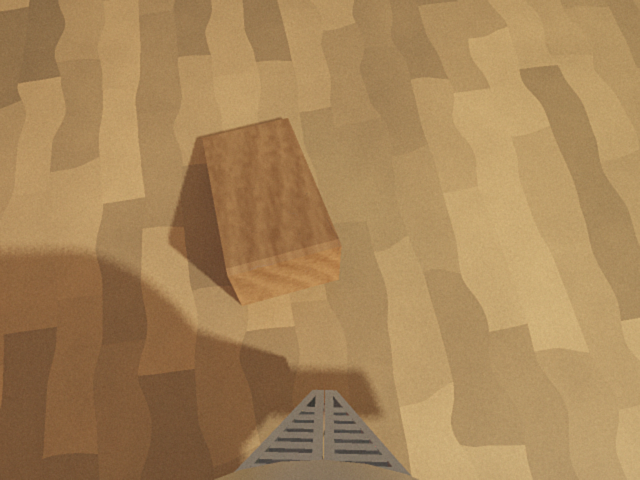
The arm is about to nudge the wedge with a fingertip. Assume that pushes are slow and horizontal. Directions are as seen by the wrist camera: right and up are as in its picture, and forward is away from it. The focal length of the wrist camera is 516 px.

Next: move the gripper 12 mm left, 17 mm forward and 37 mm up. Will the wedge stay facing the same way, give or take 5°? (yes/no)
yes
